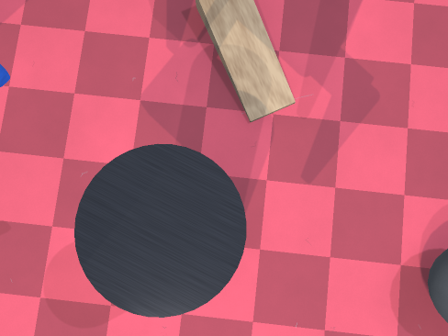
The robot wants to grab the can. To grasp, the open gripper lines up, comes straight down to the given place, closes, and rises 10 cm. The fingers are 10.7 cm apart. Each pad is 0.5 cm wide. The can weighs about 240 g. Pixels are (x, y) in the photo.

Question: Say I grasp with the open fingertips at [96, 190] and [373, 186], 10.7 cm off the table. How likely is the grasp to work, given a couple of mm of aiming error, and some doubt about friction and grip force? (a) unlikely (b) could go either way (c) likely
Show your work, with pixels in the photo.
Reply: Way in: clear.
The fingers overlap it by 2.7 cm from their tips.
They only catch its edge, so the first finger pushes it aside.
Answer: a
